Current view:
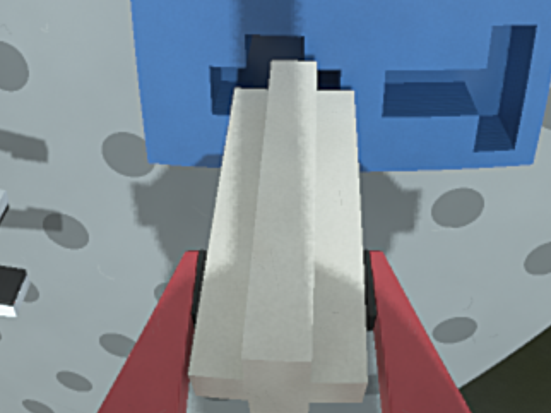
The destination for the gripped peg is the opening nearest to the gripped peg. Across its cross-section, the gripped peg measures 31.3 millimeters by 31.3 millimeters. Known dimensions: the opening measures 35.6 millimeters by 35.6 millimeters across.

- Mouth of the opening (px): (274, 93)
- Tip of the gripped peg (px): (294, 105)
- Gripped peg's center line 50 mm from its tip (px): (285, 262)
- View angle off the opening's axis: 31°
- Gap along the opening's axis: 4 mm
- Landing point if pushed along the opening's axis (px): (294, 99)
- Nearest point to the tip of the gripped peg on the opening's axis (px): (274, 100)
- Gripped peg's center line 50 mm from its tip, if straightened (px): (286, 232)
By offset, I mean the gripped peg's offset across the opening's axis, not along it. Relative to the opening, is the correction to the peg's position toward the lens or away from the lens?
Toward the lens
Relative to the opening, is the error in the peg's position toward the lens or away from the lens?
Away from the lens
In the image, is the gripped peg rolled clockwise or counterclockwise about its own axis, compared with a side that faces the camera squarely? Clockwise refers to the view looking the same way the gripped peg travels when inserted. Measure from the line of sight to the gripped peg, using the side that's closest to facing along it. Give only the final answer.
Counterclockwise
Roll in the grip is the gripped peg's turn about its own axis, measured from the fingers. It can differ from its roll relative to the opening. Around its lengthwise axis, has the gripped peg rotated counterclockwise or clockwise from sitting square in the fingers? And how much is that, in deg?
Counterclockwise, 1°
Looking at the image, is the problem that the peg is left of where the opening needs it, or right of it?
It's right of it.
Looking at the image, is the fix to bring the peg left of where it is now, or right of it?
The fix is to bring it left.
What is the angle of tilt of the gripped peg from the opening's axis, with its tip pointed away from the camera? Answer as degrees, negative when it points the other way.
-12
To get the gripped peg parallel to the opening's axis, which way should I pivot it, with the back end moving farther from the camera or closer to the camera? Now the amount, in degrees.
Closer, 12°
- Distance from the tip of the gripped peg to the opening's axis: 6 mm
